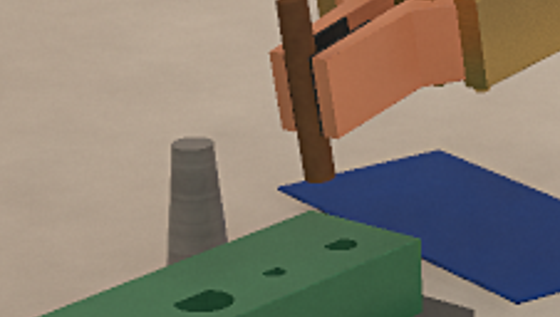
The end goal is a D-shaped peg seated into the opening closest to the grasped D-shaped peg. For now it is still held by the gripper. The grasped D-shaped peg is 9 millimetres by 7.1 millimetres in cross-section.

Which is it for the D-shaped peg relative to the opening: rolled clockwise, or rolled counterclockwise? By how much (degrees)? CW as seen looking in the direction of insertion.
Can't tell exactly from this view: somewhere between 5 deg clockwise and 32 deg counterclockwise. I'd look again from closer, or from another side.
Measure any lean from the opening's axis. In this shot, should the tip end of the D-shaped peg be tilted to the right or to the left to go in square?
It should be tilted to the left.
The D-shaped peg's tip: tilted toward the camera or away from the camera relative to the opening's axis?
Away
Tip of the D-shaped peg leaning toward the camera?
No
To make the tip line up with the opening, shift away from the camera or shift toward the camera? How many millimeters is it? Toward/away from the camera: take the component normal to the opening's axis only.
Toward, 1 mm
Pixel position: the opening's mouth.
(340, 244)
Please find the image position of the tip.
(320, 176)
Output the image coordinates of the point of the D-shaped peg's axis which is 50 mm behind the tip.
(293, 11)
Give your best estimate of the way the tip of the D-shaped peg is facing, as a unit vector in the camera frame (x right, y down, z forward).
[0.13, 0.90, 0.41]
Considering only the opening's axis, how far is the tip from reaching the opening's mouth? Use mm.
20 mm
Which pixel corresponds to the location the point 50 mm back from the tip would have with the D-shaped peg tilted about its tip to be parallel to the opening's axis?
(314, 4)
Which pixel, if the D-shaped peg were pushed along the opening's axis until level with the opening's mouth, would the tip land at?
(322, 244)
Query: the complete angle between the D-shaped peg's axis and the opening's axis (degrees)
9 deg
